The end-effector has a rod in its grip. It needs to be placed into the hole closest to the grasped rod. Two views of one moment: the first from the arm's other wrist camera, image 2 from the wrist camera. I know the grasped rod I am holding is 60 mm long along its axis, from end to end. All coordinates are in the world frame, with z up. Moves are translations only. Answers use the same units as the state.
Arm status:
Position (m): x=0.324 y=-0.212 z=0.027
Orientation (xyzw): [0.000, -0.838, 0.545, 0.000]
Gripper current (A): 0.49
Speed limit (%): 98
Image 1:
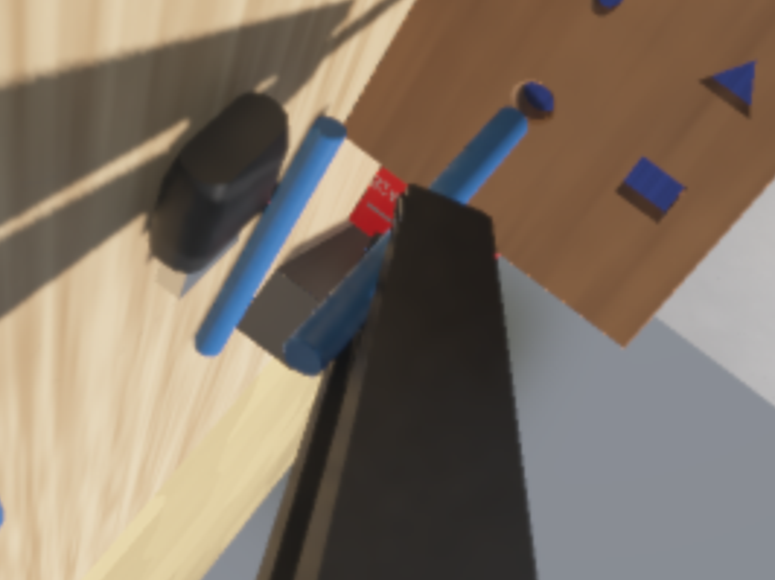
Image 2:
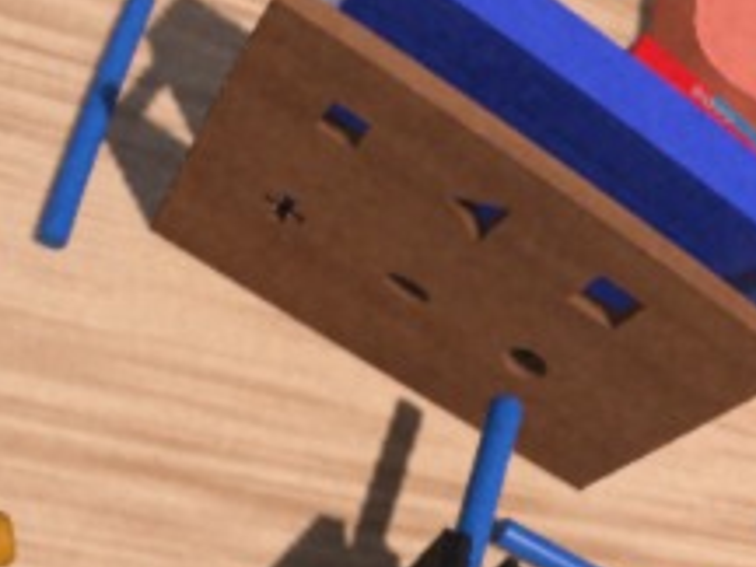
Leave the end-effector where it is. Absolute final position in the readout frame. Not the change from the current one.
x=0.324 y=-0.212 z=0.027
